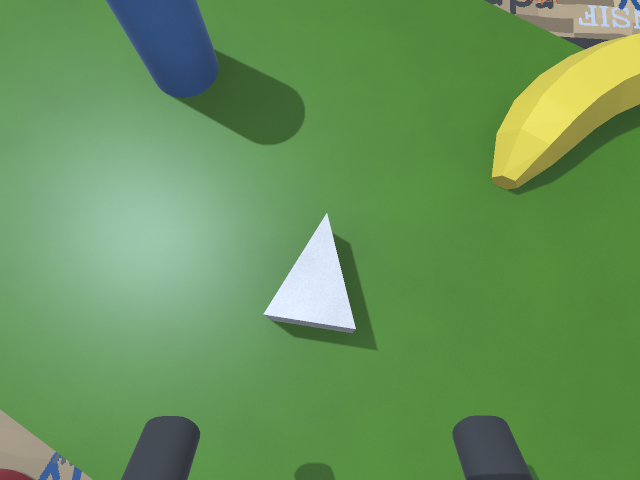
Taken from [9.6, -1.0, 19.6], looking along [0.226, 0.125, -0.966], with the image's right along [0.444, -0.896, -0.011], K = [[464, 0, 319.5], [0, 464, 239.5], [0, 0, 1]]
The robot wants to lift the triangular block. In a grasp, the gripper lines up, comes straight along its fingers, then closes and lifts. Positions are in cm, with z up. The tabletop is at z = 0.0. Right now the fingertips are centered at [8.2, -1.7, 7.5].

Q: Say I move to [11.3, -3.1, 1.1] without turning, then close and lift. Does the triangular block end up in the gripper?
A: No.

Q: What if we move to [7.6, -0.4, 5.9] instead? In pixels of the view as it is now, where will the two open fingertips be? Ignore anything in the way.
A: [163, 420] and [383, 420]

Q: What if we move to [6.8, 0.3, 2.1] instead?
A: [171, 420] and [342, 420]

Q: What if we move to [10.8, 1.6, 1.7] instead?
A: [198, 303] and [356, 303]

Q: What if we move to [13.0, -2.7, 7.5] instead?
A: [324, 275] and [555, 274]
